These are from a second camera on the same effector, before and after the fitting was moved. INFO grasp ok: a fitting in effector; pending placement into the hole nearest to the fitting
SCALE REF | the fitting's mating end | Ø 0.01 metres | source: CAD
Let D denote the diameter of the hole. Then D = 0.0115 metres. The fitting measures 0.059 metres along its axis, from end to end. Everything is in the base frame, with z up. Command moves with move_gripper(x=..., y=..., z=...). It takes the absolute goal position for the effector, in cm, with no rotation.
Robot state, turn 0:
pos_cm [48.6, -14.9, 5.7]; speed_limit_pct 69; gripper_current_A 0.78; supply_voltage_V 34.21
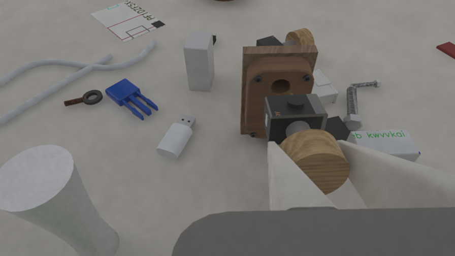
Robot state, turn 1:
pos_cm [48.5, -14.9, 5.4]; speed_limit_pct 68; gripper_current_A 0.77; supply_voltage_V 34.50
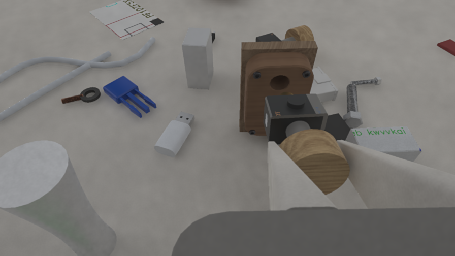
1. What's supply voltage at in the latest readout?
34.50 V

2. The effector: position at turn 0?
[48.6, -14.9, 5.7]
